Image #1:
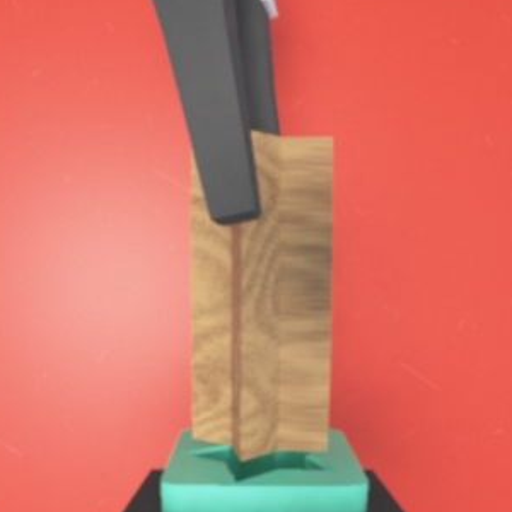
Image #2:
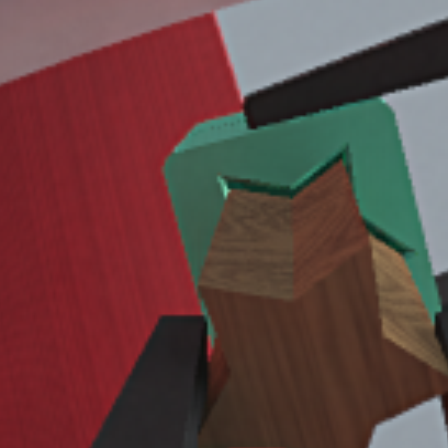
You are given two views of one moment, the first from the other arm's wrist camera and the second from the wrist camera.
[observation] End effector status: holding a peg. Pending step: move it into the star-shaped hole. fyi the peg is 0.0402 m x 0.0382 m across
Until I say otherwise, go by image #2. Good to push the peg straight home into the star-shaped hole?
Yes. It's lined up and straight, so push it straight in.
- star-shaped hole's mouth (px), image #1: (263, 453)
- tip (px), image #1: (264, 438)
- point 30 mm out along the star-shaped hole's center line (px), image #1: (264, 353)
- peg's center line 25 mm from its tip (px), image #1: (265, 354)
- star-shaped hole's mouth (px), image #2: (305, 247)
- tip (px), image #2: (305, 250)
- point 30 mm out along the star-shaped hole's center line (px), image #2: (307, 279)
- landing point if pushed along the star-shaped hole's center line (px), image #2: (305, 245)
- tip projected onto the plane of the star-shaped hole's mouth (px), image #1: (264, 453)
